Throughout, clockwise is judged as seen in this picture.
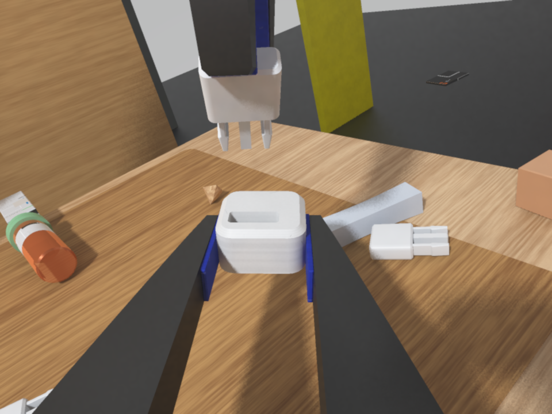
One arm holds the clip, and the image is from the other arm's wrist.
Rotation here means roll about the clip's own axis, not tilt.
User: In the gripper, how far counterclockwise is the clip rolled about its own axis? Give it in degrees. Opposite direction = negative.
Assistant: 20

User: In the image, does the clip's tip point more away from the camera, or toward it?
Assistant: Away
